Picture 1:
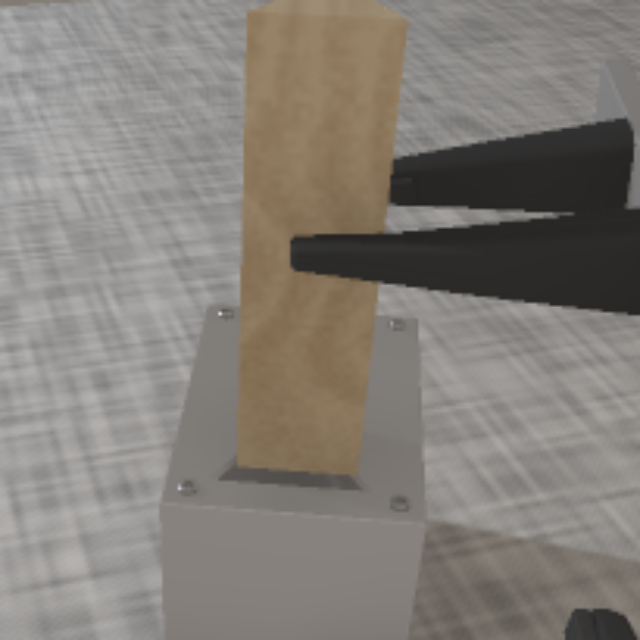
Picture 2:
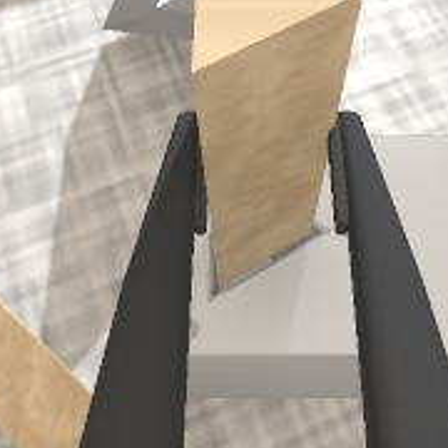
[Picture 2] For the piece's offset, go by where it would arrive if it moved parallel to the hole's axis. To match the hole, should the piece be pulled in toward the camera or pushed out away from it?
Pushed out
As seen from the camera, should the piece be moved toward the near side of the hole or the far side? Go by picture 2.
far
